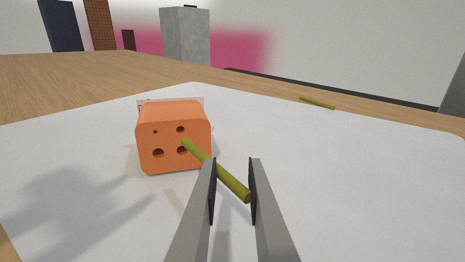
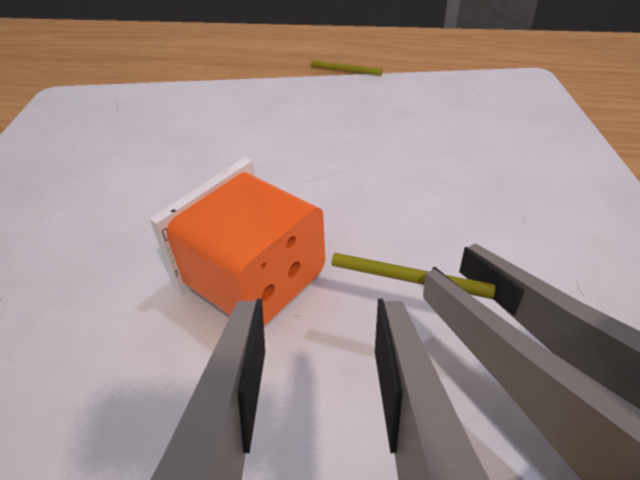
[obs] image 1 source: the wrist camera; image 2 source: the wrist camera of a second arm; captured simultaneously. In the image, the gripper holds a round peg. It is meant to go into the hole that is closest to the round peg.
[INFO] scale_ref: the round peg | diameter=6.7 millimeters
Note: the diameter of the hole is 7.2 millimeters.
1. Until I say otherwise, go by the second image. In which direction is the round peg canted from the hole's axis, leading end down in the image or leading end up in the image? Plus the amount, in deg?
down, 16.5°
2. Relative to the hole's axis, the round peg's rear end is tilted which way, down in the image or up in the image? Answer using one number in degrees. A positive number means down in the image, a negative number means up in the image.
-16.5
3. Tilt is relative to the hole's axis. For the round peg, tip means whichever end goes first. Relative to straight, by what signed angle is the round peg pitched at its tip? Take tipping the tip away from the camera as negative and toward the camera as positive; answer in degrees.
+11.6°
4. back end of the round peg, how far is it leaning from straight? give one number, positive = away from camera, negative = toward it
+11.6°
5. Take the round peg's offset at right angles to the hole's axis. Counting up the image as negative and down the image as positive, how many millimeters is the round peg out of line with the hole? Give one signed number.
-2.7 mm
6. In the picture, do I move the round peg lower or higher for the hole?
Move it lower in the picture.
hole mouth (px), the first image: (180, 129)
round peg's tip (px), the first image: (185, 141)
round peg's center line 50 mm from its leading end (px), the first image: (221, 174)
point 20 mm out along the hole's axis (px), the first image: (182, 140)
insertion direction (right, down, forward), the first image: [-0.27, -0.42, 0.87]
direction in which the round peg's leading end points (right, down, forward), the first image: [-0.59, -0.35, 0.73]
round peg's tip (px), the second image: (333, 259)
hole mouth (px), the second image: (291, 242)
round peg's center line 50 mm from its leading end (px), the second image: (437, 280)
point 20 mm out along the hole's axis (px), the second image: (321, 259)
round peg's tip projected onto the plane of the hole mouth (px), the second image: (293, 237)
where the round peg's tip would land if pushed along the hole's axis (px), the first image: (182, 127)
